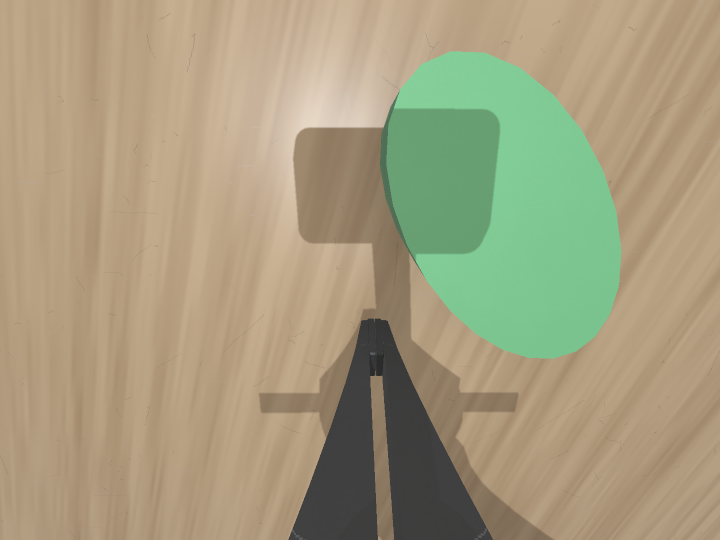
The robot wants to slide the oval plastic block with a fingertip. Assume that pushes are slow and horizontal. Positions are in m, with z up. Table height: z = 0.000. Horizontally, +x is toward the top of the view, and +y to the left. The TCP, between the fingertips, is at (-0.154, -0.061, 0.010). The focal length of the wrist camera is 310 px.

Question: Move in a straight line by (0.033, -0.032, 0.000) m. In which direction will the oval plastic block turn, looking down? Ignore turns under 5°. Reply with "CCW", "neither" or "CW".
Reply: neither
